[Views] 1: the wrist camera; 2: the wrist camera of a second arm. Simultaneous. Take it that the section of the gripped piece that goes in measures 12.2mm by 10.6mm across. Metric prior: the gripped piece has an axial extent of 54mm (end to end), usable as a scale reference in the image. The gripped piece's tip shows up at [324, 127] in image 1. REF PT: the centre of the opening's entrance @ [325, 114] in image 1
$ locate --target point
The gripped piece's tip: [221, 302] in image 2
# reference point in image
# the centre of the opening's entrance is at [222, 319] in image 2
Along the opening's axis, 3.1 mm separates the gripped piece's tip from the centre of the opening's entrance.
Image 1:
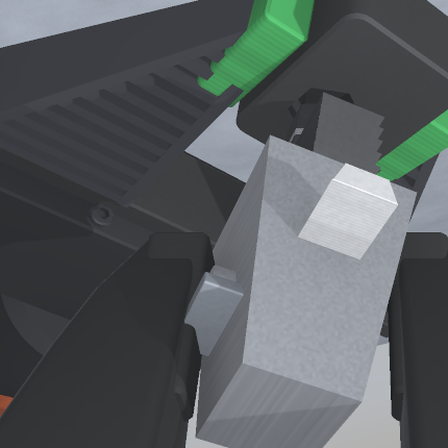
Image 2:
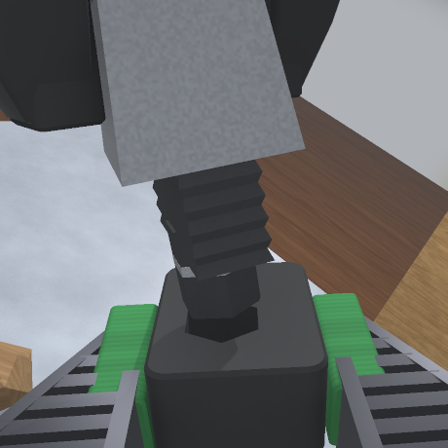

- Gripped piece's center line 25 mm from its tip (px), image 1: [306, 237]
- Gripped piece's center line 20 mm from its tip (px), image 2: [196, 171]
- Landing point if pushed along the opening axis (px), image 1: [325, 114]

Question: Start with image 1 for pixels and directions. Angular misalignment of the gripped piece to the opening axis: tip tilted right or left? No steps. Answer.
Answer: Right

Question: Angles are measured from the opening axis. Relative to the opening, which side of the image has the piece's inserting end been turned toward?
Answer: Right

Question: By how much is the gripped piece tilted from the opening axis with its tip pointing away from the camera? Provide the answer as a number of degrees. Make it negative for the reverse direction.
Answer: 7
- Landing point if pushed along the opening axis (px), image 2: [222, 319]
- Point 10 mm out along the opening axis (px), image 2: [218, 260]
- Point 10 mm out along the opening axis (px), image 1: [321, 158]

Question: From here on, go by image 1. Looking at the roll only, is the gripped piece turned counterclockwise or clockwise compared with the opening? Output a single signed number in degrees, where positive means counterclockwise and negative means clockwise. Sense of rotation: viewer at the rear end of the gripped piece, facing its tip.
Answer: 17

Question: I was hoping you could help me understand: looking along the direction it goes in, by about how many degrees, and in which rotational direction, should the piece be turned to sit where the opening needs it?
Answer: 17° clockwise
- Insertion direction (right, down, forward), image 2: [0.01, 0.88, 0.47]
